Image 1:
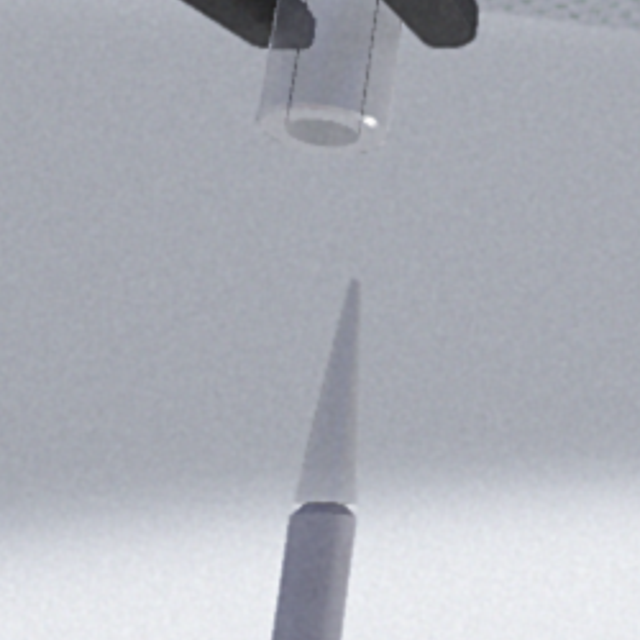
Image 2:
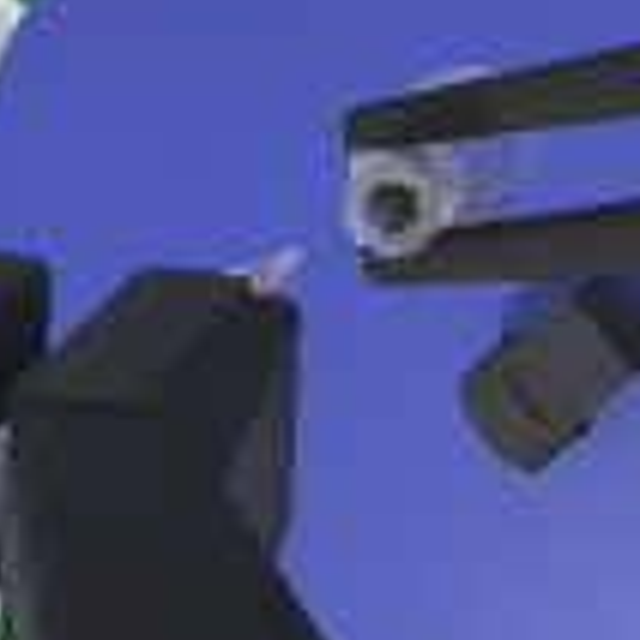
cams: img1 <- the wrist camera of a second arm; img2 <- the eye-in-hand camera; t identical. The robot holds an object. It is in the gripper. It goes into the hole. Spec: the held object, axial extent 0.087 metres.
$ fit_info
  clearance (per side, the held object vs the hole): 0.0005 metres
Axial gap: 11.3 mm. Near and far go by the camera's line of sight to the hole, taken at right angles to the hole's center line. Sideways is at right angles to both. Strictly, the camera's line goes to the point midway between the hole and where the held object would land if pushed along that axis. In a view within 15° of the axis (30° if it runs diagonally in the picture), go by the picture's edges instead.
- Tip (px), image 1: [355, 281]
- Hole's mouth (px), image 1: [322, 133]
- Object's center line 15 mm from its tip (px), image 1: [333, 444]
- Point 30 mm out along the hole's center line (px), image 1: [270, 472]
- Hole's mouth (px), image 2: [391, 208]
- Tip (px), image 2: [296, 252]
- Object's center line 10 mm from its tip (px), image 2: [270, 272]
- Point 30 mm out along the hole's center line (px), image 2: [330, 264]
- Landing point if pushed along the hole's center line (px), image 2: [321, 232]
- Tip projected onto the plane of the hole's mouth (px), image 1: [370, 167]
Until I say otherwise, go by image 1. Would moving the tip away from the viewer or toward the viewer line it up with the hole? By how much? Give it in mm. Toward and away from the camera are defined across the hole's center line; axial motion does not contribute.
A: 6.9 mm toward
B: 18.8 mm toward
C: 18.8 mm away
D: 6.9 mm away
A
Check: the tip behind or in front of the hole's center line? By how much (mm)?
Behind, 6.9 mm
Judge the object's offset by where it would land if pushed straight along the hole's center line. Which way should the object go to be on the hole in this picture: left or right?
left
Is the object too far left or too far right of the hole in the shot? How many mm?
Right, 4.6 mm
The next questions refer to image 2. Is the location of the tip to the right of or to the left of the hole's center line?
Left
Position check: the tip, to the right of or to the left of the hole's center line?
Left
